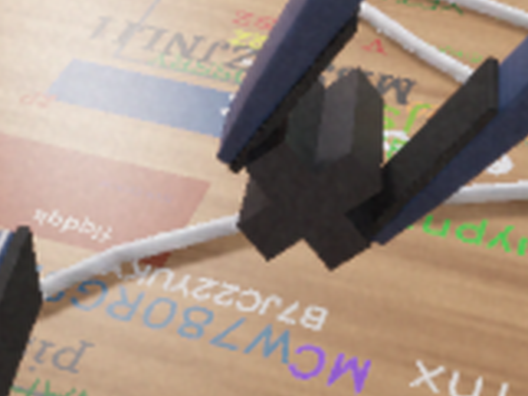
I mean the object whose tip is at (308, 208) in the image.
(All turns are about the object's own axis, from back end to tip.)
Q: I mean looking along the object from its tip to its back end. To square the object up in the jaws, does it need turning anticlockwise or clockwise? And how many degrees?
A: Anticlockwise, 20°
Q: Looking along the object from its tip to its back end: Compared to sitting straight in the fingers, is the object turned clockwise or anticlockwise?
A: Clockwise
